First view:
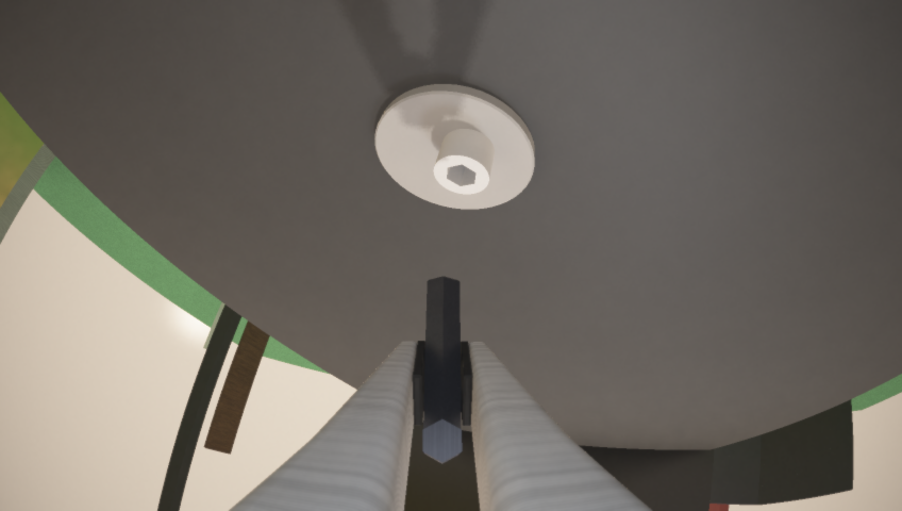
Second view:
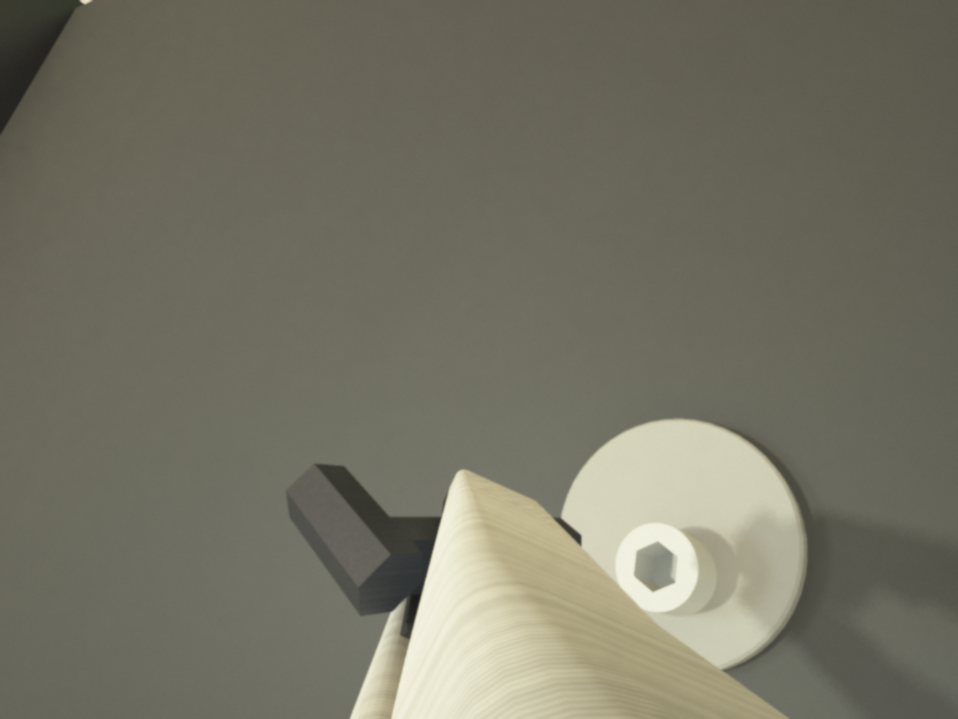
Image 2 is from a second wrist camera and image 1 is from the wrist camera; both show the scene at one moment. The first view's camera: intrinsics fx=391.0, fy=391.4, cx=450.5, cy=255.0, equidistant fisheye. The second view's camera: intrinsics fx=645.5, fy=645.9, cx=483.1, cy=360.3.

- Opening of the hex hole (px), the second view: (655, 566)

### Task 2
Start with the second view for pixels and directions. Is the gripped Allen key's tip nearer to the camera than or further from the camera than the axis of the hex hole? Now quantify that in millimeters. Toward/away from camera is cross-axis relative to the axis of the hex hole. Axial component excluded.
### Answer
Further, 1 mm
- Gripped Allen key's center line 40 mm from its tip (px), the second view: (381, 557)
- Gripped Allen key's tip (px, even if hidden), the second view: (561, 547)
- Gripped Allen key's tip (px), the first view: (443, 283)
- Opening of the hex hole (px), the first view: (461, 175)

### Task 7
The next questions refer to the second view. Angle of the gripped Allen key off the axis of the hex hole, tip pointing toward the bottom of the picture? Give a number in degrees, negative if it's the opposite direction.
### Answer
-11.5

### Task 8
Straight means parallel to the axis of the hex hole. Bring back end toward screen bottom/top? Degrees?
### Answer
Toward screen top, 11.5°
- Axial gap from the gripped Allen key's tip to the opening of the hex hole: 39 mm
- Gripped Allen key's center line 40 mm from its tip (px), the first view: (442, 434)
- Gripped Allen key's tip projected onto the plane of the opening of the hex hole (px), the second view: (646, 575)
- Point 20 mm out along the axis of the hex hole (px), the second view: (617, 552)

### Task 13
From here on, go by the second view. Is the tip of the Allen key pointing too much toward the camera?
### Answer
Yes

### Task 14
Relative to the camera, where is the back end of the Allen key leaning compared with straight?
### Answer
Away from the camera
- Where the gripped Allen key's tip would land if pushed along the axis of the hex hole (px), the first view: (469, 178)
